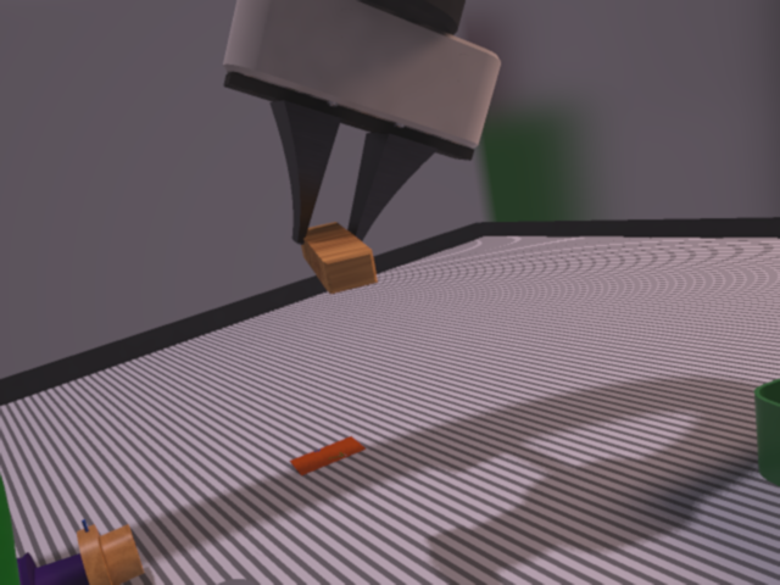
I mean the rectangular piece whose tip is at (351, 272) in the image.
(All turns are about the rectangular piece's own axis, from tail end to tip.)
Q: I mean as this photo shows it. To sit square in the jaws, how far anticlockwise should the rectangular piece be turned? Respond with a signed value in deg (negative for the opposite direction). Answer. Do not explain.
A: -27
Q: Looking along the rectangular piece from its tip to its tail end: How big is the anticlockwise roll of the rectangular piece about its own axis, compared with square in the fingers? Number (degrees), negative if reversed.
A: 27
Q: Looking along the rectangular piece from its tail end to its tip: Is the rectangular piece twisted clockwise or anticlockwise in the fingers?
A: Clockwise
